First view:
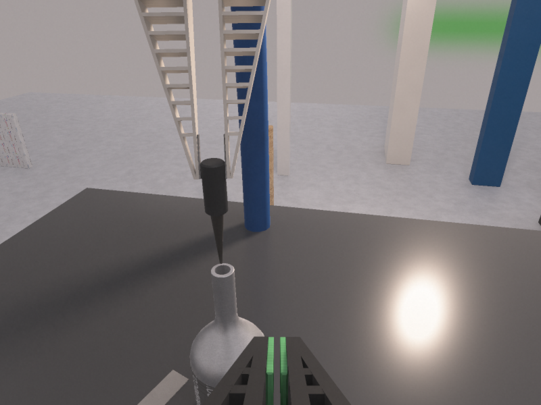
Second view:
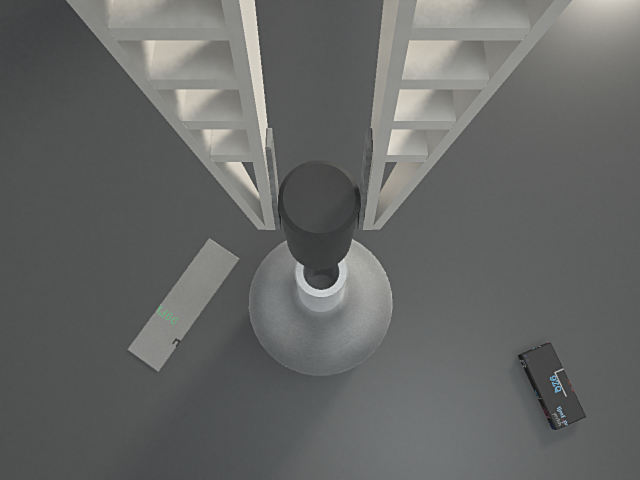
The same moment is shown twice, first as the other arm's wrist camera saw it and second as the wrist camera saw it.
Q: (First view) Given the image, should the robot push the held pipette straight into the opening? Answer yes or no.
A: Yes. It's lined up and straight, so guide it straight in.
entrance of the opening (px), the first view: (222, 269)
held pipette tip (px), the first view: (221, 263)
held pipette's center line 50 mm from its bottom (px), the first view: (215, 200)
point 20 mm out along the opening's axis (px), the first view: (220, 246)
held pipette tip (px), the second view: (319, 267)
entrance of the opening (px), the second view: (321, 271)
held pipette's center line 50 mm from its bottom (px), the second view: (319, 230)
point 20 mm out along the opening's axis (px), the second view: (321, 260)
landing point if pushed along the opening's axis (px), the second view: (319, 271)
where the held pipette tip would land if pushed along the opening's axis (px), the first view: (221, 269)
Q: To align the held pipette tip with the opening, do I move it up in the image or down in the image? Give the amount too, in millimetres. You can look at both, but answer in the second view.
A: down, 0.2 mm
